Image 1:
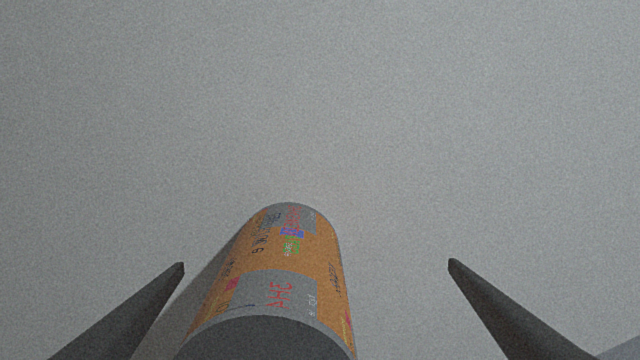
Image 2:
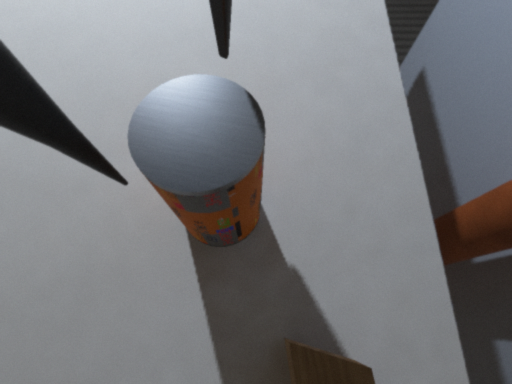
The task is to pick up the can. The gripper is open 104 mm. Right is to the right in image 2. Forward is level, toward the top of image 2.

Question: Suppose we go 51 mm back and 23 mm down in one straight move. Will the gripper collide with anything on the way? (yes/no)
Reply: yes
